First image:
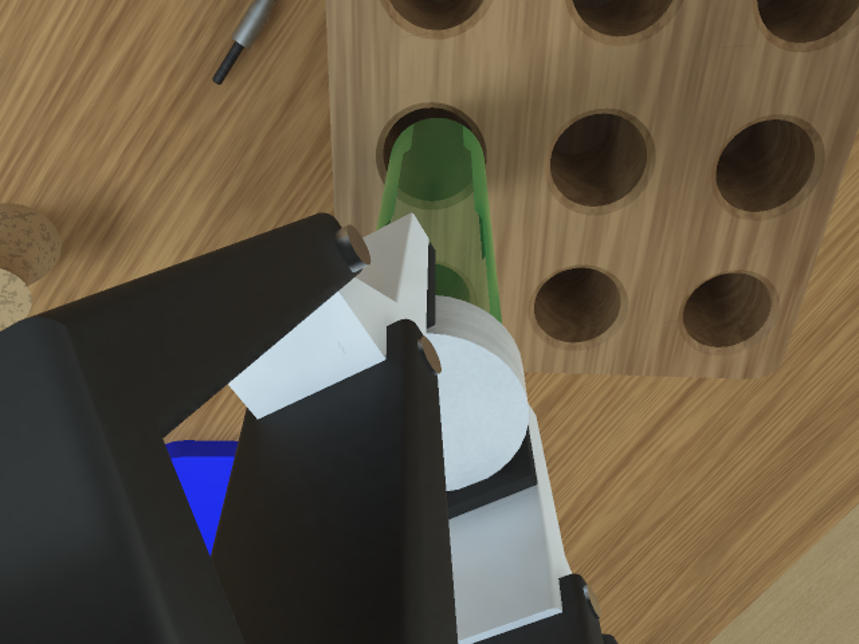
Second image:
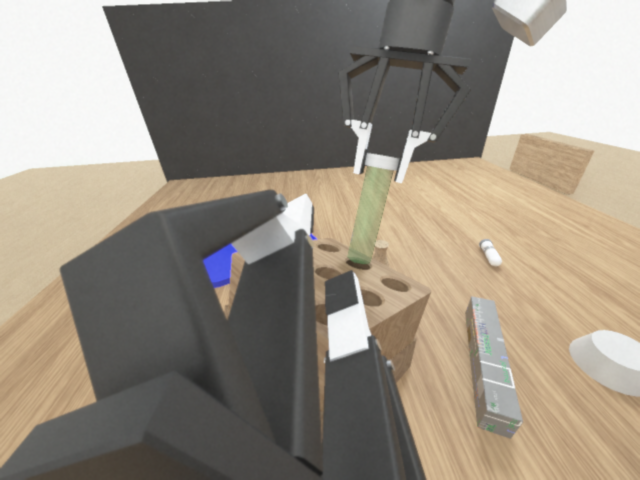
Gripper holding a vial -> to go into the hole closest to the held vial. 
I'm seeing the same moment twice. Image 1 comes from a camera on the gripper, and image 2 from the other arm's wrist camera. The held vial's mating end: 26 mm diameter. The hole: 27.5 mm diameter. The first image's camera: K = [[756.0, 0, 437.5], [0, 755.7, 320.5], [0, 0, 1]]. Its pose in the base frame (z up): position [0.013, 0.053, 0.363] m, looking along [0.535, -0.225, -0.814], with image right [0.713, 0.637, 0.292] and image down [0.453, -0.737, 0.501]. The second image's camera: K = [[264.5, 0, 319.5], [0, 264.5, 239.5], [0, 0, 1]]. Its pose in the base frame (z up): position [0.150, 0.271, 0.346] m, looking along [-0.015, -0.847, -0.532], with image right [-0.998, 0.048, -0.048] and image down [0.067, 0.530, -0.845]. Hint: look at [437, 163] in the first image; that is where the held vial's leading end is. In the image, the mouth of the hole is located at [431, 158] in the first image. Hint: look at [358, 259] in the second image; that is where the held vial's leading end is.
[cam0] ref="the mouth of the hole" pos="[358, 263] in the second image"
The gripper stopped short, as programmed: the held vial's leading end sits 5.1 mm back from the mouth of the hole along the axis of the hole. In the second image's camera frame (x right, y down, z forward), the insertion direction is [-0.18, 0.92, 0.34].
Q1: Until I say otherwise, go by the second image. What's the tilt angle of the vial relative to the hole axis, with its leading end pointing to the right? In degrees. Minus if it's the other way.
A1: 1

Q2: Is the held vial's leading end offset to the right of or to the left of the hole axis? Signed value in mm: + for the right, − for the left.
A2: -0.6

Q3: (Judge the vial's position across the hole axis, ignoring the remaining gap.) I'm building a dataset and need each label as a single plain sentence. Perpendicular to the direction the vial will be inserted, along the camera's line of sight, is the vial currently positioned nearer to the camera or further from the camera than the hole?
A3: It is positioned nearer to the camera.

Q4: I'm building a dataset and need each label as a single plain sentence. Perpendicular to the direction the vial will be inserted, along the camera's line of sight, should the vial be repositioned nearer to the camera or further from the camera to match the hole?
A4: It should be repositioned further from the camera.
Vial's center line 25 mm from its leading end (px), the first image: [435, 199]
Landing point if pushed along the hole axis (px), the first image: [437, 157]
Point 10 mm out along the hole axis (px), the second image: [360, 255]

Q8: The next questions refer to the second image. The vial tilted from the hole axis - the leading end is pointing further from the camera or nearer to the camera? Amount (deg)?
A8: 1° nearer
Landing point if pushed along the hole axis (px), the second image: [357, 263]
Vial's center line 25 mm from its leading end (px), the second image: [363, 238]

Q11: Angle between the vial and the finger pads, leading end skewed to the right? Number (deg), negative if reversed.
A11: 1
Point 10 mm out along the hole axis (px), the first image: [430, 170]

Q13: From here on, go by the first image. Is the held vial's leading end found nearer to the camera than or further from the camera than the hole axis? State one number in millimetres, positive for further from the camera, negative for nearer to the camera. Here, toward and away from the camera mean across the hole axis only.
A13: -0.4
